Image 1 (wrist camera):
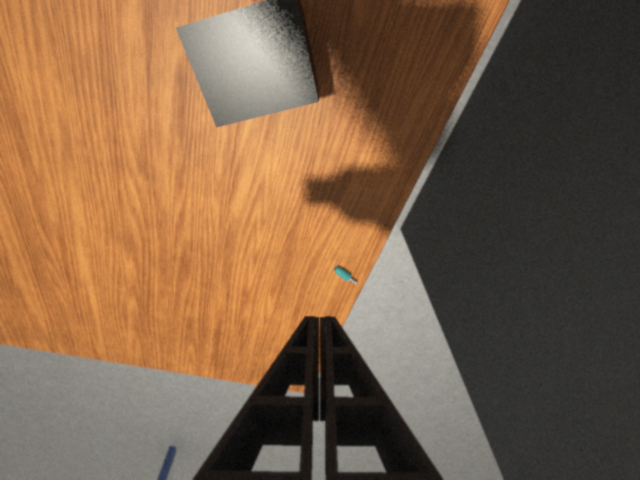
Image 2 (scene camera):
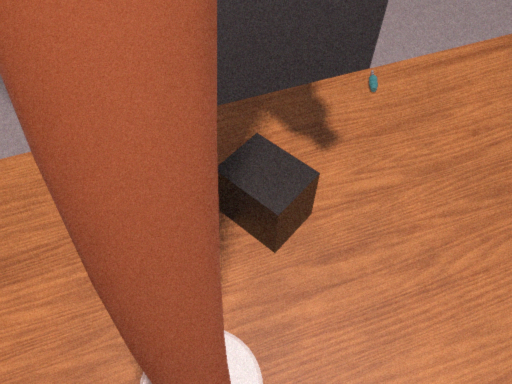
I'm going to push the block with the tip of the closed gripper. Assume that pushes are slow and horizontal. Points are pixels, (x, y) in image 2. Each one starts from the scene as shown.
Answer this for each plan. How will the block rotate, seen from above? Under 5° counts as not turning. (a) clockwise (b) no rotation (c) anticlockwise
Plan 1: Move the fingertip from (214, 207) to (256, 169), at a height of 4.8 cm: a
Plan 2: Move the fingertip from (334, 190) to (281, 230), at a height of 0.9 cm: a
